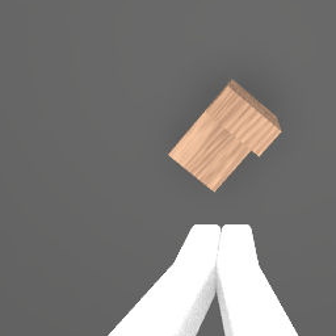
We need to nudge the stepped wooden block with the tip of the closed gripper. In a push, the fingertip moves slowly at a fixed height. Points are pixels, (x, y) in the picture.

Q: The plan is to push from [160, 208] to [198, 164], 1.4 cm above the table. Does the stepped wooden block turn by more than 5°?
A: No
